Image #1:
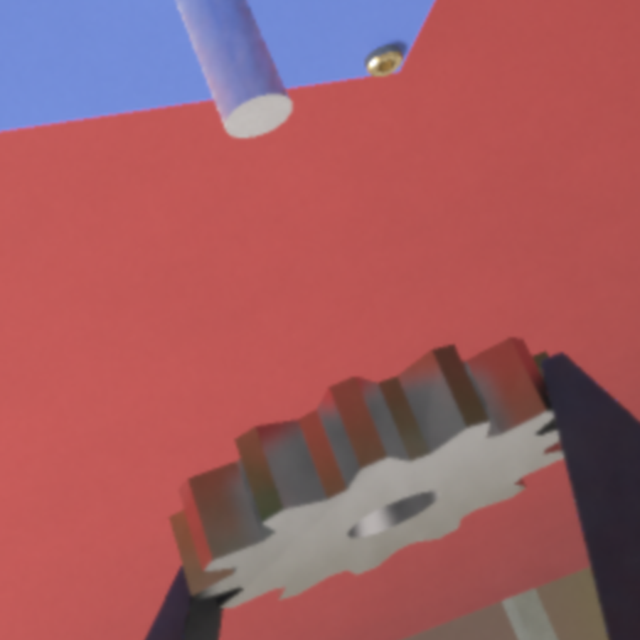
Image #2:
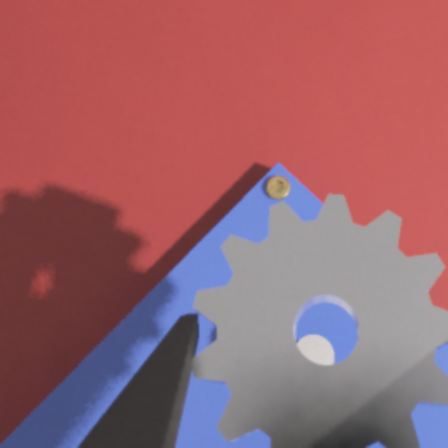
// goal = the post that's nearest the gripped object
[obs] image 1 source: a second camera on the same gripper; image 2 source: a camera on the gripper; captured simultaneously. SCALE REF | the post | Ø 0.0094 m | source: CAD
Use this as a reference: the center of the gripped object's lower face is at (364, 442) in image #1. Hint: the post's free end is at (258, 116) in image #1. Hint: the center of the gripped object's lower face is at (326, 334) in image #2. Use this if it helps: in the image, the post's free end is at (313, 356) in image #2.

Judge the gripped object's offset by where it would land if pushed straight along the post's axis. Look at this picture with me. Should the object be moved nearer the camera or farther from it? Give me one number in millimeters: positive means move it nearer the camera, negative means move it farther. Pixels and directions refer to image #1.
+0.9 mm
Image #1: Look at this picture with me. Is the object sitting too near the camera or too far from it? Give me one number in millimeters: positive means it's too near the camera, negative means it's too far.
-0.9 mm
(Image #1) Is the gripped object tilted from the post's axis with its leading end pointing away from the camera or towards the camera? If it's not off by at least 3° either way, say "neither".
neither
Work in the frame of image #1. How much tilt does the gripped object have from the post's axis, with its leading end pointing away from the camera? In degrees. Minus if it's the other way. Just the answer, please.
0
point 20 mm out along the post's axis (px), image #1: (312, 246)
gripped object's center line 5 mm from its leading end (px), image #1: (381, 485)
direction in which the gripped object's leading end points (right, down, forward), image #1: [-0.36, -0.75, 0.56]
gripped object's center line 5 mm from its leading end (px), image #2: (326, 331)
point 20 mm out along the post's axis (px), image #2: (311, 348)
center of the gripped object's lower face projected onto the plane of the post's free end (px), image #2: (327, 357)
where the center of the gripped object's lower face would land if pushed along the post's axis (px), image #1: (239, 128)
